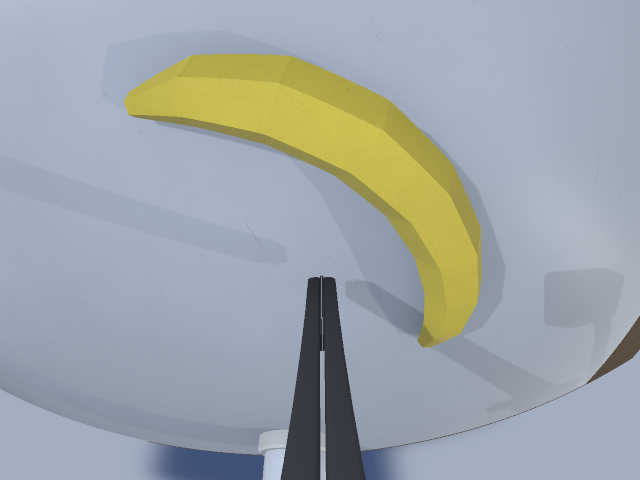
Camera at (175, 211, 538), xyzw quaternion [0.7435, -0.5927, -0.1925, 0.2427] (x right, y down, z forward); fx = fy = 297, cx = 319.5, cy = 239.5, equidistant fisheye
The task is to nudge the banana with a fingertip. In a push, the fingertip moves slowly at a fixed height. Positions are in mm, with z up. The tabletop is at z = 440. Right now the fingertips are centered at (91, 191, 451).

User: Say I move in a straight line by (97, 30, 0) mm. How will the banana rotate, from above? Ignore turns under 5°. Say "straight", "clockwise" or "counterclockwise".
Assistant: clockwise
